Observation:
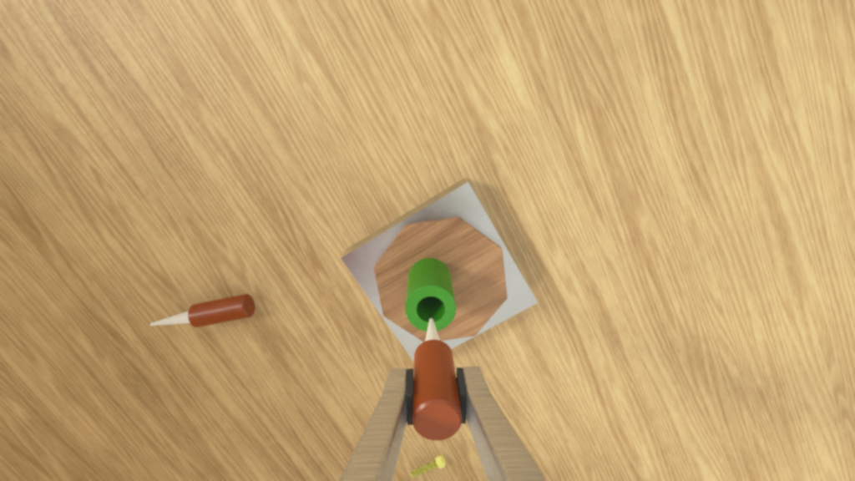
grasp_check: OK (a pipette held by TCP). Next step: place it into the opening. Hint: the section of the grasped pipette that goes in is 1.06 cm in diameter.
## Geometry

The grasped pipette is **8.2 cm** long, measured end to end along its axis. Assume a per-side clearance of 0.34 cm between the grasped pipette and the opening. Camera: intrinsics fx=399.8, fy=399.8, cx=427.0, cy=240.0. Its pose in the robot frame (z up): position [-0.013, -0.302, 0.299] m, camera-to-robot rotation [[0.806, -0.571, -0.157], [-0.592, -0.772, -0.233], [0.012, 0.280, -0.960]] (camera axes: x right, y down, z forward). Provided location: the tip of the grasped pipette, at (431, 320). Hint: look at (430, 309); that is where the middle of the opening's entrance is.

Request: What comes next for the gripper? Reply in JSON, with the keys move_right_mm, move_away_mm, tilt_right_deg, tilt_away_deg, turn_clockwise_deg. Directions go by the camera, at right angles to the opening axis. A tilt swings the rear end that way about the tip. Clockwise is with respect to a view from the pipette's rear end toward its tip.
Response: {"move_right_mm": 0.0, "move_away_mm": -0.8, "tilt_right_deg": 0, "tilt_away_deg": 0, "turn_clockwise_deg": 0}
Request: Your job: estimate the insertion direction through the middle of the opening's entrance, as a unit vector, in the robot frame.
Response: [0.00, 0.00, -1.00]
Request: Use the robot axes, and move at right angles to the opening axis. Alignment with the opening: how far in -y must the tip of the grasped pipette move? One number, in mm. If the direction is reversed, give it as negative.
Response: -0.6
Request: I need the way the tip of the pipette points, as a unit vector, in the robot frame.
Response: [0.00, 0.01, -1.00]
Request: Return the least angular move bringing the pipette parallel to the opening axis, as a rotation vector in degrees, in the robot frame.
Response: [0, 0, 0]
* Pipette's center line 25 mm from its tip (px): (432, 343)
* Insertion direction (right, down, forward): [-0.01, -0.28, 0.96]
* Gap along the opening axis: 12.1 mm
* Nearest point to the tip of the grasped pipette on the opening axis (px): (431, 318)
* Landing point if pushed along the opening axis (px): (430, 310)
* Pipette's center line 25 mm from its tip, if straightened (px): (432, 342)
